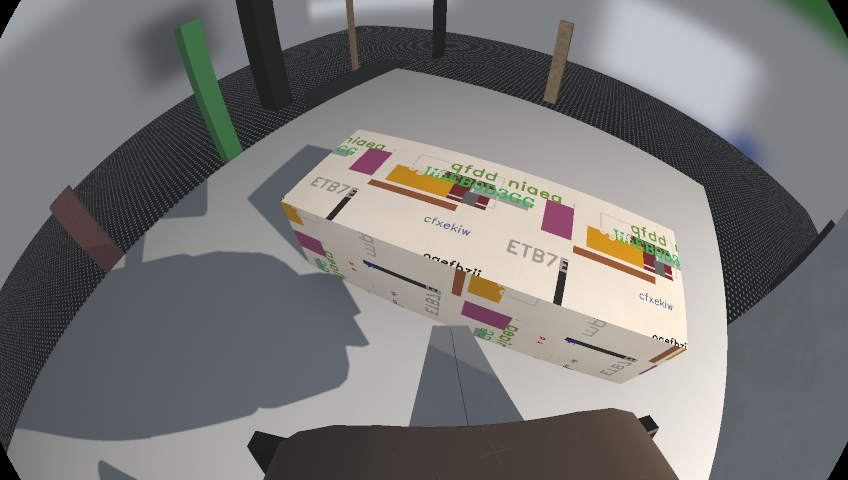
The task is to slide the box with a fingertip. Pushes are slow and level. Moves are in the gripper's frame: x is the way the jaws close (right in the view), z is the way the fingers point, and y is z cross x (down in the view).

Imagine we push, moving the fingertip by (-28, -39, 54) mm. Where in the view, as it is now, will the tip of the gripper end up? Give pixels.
(389, 215)

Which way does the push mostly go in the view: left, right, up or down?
up

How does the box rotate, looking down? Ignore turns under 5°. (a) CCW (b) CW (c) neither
b

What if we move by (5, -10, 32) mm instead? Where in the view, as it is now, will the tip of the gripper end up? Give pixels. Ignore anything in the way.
(454, 287)

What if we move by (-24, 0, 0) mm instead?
(386, 343)

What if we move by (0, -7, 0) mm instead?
(449, 328)

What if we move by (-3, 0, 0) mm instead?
(441, 344)
